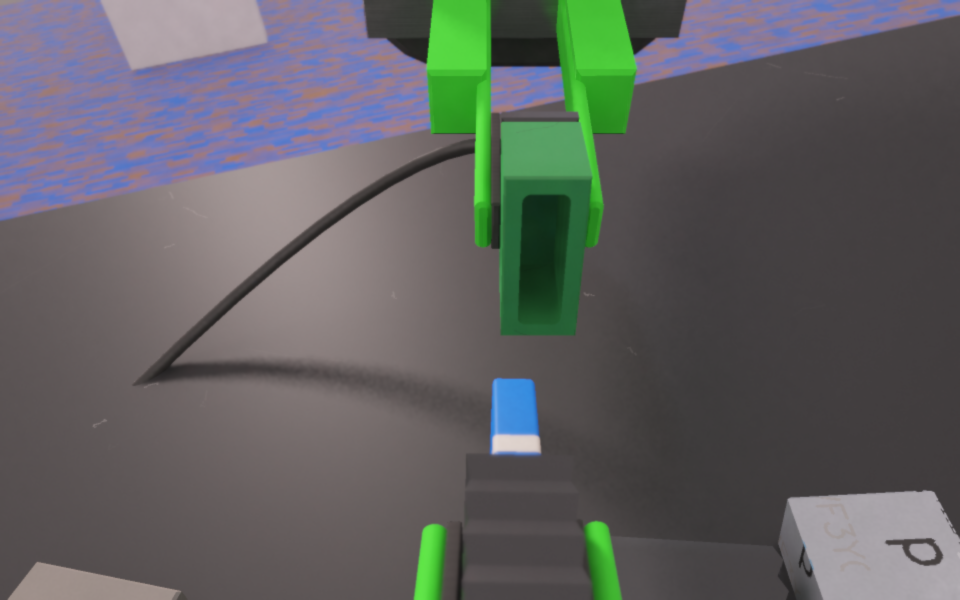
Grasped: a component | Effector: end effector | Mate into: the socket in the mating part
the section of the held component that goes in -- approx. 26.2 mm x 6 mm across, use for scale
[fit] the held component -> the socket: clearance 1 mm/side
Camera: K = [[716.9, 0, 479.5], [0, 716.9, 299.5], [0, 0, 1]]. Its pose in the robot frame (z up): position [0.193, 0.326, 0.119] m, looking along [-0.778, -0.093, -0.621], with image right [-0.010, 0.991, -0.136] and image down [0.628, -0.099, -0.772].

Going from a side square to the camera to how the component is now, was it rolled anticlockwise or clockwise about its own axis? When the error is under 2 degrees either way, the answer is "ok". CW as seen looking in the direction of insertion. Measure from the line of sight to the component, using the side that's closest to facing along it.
Clockwise
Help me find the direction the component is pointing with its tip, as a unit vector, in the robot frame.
[-0.99, -0.02, -0.10]
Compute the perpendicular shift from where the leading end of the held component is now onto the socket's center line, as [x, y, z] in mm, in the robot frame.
[0.1, 7.7, 10.6]
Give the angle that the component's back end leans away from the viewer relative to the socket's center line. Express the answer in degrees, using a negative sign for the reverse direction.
-7
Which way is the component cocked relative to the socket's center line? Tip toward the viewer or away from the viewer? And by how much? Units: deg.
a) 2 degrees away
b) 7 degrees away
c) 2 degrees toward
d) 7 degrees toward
b
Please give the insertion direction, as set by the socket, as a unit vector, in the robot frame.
[-1.00, 0.00, 0.01]
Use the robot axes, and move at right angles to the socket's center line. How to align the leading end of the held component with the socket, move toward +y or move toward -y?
+y
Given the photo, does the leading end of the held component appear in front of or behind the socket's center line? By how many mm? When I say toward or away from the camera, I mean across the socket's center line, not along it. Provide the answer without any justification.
11 mm behind
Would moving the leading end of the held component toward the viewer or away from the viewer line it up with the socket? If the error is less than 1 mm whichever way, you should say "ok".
Toward
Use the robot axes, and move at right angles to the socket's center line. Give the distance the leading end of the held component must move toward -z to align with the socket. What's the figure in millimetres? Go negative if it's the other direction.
-11
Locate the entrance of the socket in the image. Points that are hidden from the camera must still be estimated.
(542, 264)
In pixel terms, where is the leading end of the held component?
(509, 442)
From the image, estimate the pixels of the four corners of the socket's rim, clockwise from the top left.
(522, 194), (571, 194), (560, 324), (517, 324)
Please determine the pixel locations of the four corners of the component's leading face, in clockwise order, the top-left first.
(493, 378), (533, 379), (523, 498), (488, 498)
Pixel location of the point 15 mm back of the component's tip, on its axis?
(512, 521)
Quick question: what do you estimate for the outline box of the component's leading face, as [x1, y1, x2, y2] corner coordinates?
[488, 378, 533, 498]
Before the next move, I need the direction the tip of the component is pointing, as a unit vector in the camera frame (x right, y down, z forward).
[0.01, -0.54, 0.84]
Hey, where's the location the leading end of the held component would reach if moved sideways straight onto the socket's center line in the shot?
(555, 390)
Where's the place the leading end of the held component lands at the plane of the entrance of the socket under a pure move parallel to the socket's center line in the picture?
(505, 314)
